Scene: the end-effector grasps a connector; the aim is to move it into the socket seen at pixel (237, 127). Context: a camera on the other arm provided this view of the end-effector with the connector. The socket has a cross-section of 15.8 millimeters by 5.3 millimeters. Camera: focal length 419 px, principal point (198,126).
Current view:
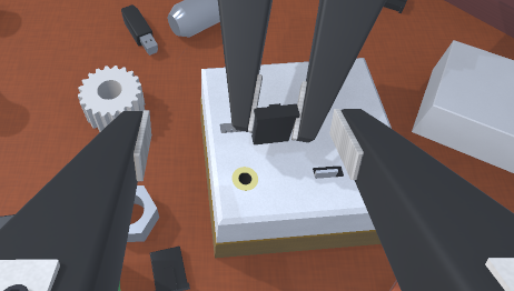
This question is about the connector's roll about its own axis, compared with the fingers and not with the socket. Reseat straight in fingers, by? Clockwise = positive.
+20°
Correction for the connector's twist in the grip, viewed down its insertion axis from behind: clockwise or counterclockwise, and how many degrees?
Clockwise 20°
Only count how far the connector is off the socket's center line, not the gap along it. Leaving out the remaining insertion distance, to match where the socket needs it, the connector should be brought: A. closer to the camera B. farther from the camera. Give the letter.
B
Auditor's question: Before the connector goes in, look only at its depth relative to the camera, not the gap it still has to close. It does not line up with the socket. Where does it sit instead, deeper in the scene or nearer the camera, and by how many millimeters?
Nearer the camera, 8.5 mm
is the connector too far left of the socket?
no
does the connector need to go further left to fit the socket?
yes
